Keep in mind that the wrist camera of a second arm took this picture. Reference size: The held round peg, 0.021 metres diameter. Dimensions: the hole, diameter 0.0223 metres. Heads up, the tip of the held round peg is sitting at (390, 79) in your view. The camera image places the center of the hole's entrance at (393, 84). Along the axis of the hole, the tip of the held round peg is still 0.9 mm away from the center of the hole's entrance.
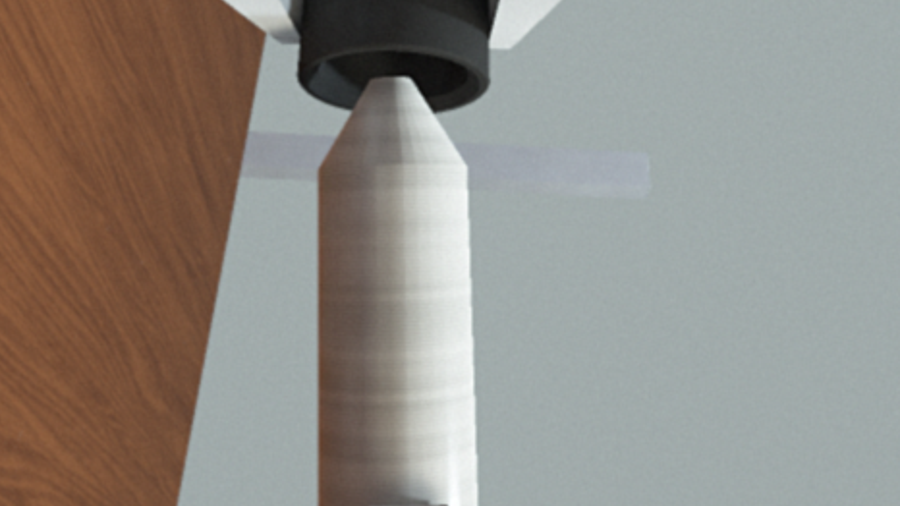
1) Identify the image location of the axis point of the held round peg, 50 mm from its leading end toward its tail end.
(396, 451)
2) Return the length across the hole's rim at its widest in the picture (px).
150 px
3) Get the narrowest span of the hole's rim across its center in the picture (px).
54 px
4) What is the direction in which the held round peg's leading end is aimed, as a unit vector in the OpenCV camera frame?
[-0.03, -0.97, 0.22]
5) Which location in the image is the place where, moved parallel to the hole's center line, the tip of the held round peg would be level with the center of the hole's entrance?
(390, 74)
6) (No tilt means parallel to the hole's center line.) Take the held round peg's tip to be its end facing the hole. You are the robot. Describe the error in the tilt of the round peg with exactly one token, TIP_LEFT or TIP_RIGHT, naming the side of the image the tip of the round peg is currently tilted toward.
TIP_LEFT
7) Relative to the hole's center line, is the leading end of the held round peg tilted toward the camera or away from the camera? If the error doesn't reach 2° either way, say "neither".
Toward
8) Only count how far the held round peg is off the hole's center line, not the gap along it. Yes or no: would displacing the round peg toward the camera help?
No
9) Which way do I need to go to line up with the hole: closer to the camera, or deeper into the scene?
Deeper into the scene.
